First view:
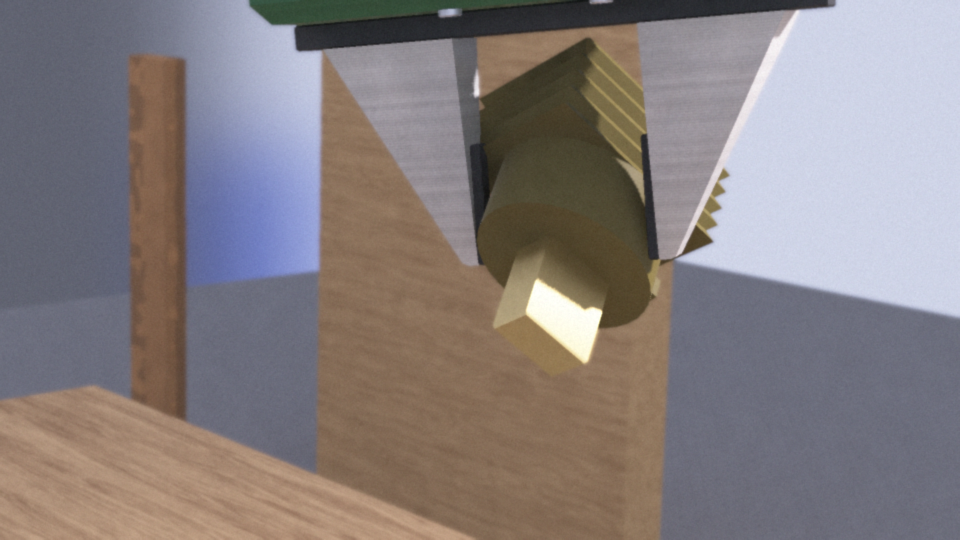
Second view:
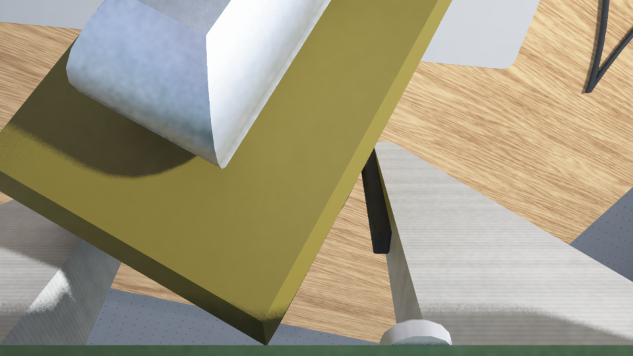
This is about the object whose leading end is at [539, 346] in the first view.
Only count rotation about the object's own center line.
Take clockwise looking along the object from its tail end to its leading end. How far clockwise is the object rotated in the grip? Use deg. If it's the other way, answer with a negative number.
+28

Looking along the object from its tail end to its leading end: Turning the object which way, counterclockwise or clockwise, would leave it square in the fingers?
counterclockwise

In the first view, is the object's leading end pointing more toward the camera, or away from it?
toward
